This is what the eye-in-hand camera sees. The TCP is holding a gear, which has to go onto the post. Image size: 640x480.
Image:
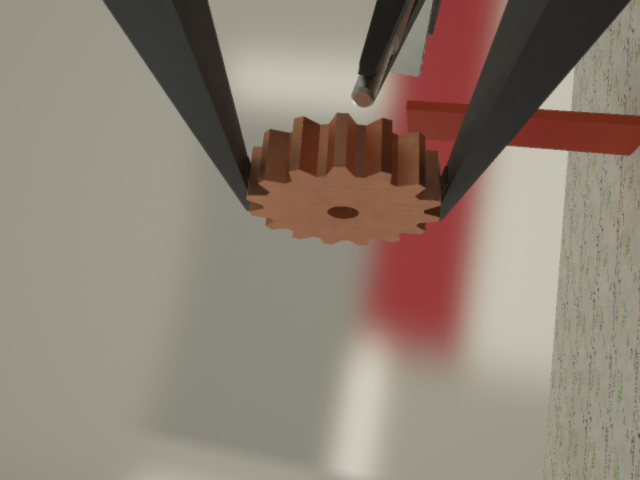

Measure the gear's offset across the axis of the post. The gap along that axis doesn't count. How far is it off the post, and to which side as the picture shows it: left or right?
2 mm to the right

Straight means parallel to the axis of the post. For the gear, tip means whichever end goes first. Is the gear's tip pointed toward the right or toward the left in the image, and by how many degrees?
Toward the left, 15°

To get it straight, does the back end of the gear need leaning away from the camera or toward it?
Toward the camera

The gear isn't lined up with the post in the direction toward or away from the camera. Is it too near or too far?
Too far

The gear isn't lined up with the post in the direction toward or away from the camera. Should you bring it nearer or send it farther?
Nearer
